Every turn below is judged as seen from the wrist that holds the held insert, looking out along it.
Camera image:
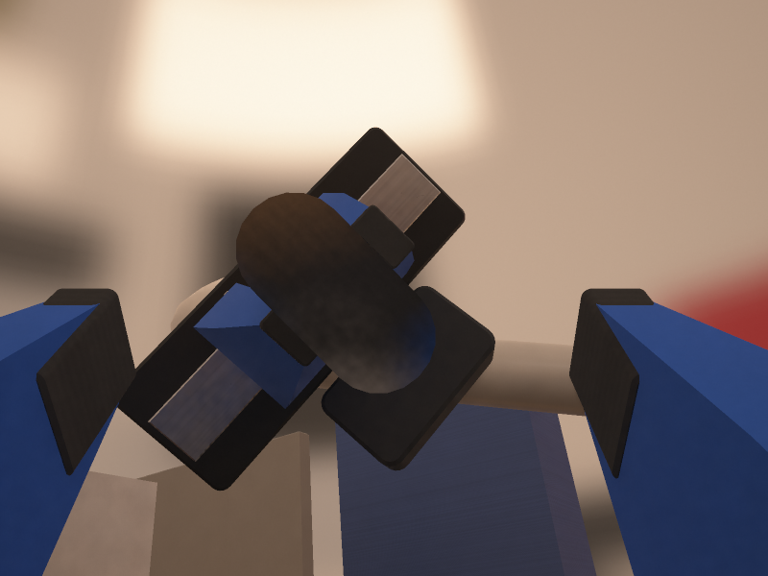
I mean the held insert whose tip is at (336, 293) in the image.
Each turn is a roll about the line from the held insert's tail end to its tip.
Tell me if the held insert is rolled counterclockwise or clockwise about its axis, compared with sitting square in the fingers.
counterclockwise

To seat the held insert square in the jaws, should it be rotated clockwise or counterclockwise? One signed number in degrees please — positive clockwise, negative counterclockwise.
3.1
